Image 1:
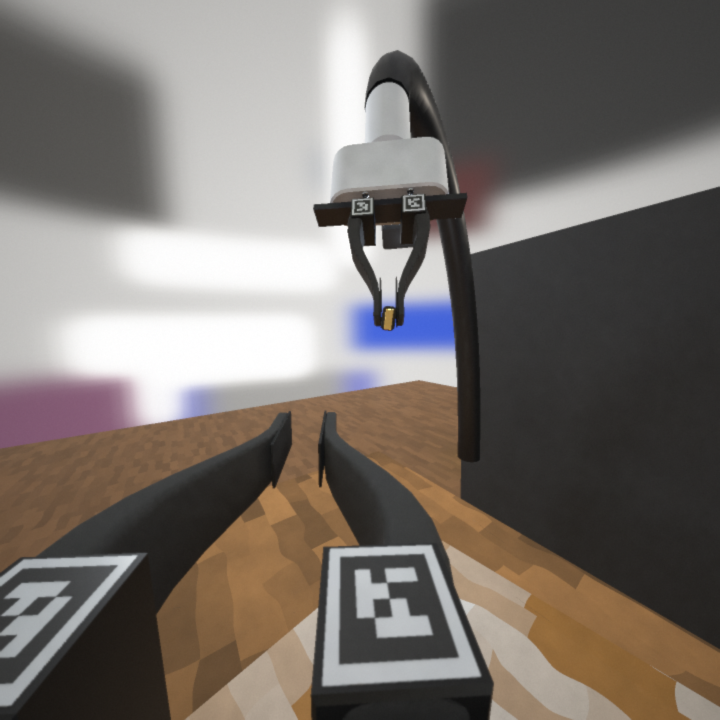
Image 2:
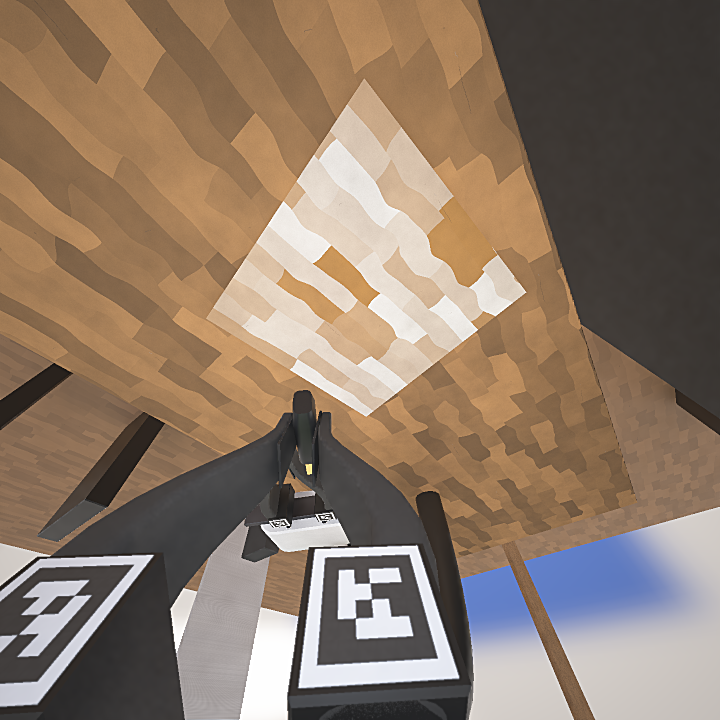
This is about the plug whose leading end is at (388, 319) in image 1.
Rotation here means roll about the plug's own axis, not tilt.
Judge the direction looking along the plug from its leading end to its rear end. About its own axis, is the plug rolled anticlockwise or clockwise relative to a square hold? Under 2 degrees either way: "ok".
clockwise
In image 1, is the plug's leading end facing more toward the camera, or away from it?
toward
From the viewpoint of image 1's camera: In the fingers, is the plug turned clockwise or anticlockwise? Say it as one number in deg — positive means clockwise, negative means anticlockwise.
8
